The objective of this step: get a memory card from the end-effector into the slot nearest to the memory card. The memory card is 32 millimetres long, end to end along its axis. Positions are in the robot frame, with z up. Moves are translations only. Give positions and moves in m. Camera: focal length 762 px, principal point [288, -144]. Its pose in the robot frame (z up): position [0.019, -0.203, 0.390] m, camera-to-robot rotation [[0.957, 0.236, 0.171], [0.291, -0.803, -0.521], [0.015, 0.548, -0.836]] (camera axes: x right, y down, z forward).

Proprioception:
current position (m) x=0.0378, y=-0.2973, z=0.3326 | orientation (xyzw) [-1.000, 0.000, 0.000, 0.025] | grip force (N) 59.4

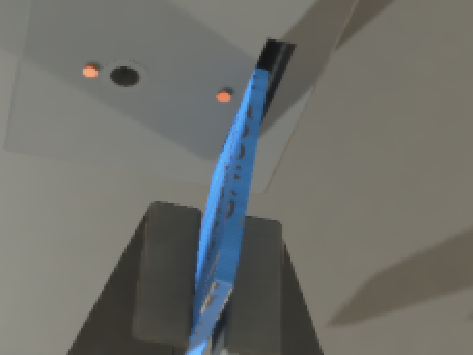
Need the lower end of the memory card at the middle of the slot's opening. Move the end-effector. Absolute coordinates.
x=0.0391, y=-0.2927, z=0.3316
